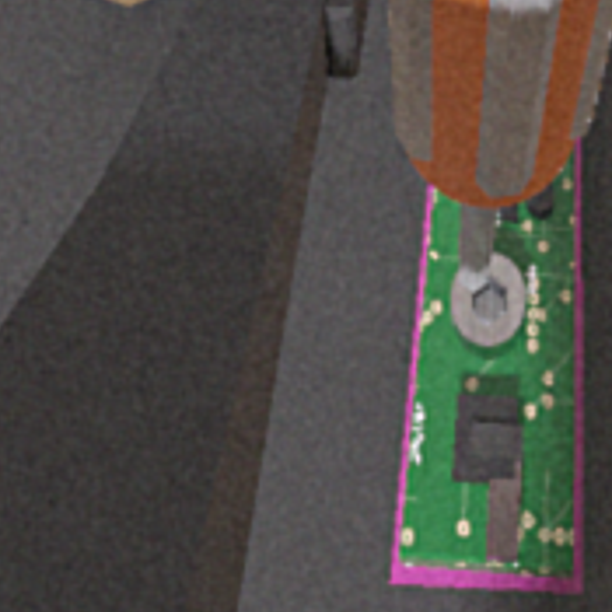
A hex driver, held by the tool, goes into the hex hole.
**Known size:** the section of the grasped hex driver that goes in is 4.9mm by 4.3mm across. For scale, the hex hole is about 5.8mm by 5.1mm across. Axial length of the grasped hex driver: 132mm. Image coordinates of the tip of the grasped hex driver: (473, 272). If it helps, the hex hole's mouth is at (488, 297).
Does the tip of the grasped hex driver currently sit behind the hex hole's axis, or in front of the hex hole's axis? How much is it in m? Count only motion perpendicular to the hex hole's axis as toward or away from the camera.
0.0023 m in front

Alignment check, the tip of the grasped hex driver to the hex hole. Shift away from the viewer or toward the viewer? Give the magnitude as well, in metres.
0.0023 m away

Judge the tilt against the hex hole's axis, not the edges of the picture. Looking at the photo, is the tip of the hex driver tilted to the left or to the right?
To the left.

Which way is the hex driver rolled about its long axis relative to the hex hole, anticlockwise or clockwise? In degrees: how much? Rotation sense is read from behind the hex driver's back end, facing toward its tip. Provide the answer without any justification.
4 degrees anticlockwise

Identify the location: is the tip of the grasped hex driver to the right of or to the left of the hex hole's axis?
Left

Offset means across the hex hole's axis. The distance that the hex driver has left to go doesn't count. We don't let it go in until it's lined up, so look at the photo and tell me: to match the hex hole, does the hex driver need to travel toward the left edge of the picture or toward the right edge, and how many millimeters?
Toward the right edge, 2.0 mm

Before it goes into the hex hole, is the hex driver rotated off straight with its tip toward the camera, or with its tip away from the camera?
It's rotated with its tip away from the camera.

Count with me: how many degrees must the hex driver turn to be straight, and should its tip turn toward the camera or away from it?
4 degrees, toward the camera.
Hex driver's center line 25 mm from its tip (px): (478, 216)
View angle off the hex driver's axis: 14 degrees
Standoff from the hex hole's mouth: 0.0191 m
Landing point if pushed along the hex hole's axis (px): (476, 317)
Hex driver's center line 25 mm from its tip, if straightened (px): (468, 203)
